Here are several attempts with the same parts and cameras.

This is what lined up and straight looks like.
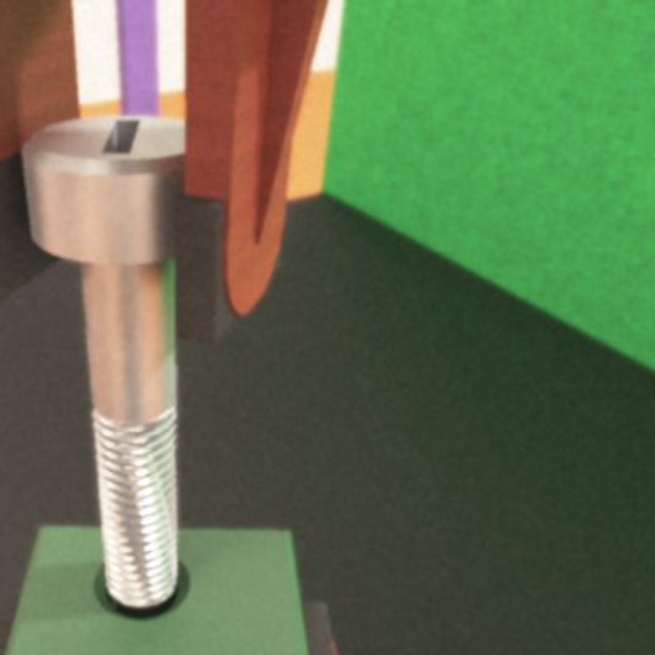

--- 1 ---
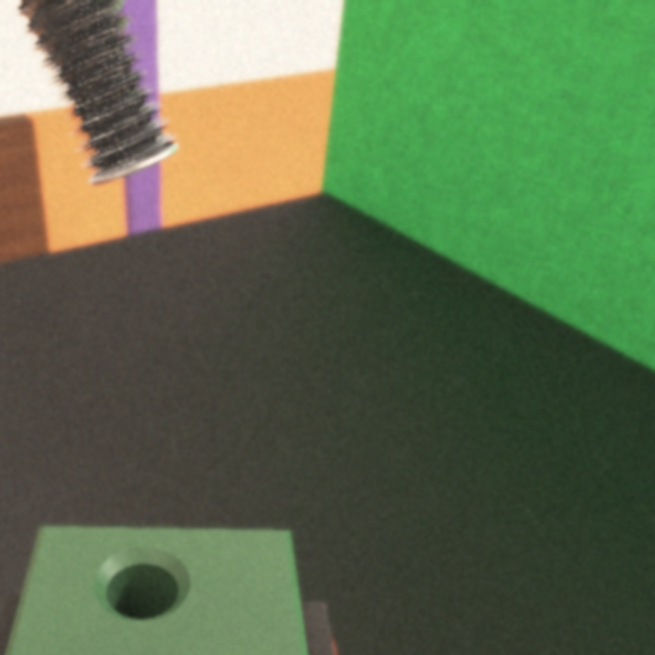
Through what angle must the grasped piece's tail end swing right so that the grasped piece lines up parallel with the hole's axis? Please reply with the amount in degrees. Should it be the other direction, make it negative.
20

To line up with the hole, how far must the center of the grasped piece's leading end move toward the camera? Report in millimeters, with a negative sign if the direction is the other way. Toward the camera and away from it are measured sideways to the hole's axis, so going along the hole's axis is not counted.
3

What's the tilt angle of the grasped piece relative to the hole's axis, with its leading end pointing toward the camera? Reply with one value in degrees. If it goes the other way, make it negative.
10

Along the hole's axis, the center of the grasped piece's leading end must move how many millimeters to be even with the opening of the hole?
69 mm

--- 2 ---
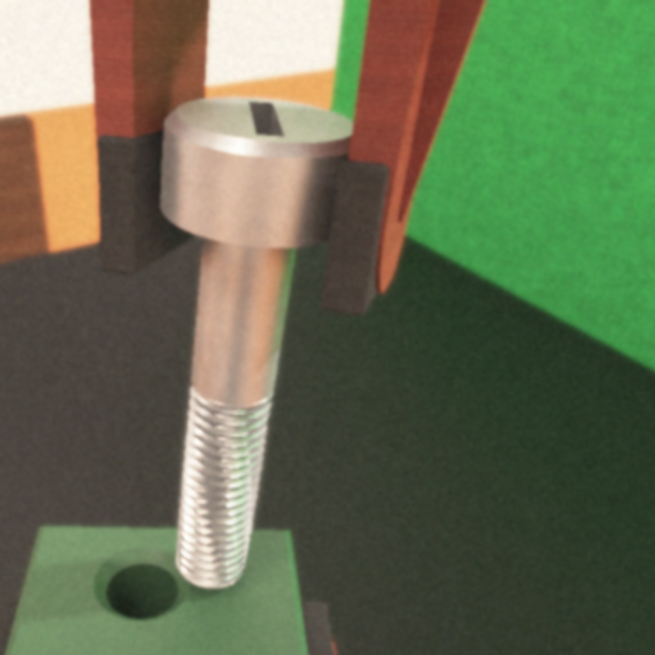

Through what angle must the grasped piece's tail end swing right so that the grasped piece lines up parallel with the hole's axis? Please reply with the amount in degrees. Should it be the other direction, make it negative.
-4

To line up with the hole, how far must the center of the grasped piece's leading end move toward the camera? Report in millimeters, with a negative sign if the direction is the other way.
2

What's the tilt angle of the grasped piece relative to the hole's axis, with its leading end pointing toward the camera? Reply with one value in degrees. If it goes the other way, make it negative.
-1

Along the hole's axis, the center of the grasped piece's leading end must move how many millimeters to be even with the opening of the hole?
2 mm

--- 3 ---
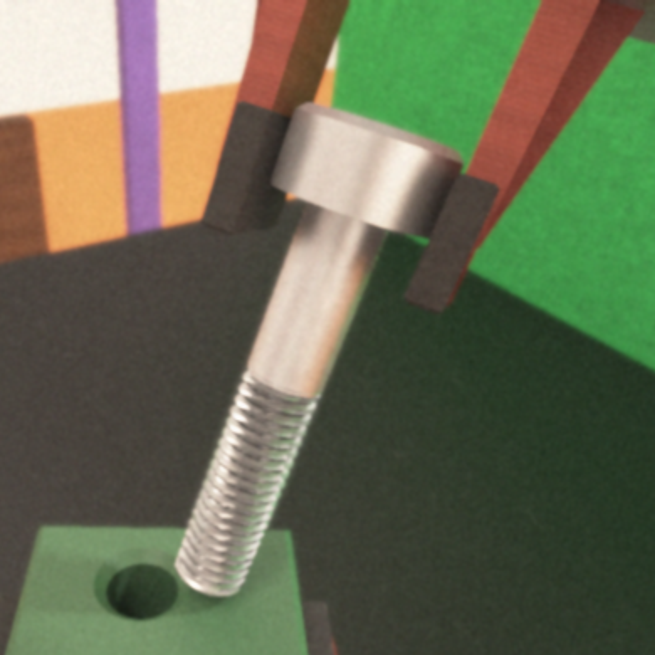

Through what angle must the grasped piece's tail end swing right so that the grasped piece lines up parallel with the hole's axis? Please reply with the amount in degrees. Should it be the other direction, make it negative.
-17

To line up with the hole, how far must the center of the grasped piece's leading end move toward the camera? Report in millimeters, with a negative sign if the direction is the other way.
-1

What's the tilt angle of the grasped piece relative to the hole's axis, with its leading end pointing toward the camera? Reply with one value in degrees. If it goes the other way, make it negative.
10

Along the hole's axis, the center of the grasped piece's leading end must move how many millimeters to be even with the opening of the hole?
3 mm

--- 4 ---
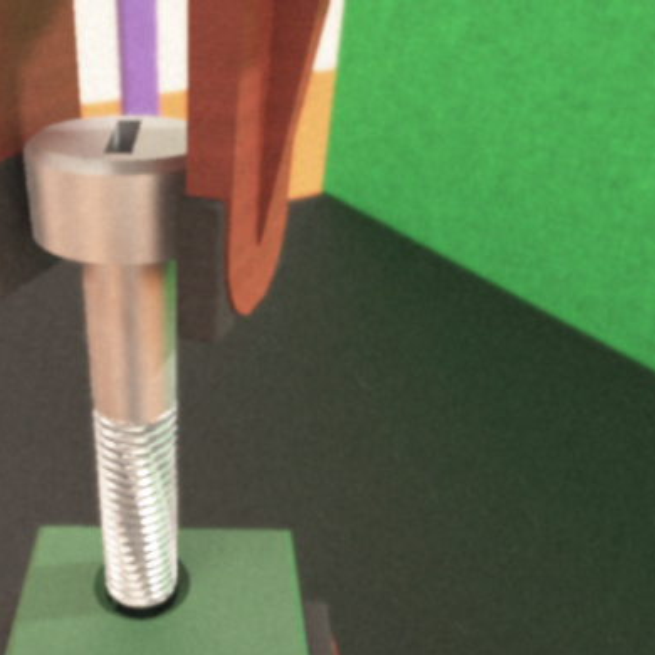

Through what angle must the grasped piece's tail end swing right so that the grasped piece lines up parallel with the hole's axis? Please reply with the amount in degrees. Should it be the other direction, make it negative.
0

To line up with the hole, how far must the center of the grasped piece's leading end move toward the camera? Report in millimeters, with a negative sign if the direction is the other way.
0

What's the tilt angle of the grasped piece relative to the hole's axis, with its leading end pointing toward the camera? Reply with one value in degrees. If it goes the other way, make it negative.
0

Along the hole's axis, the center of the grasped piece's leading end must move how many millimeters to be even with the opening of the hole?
0 mm
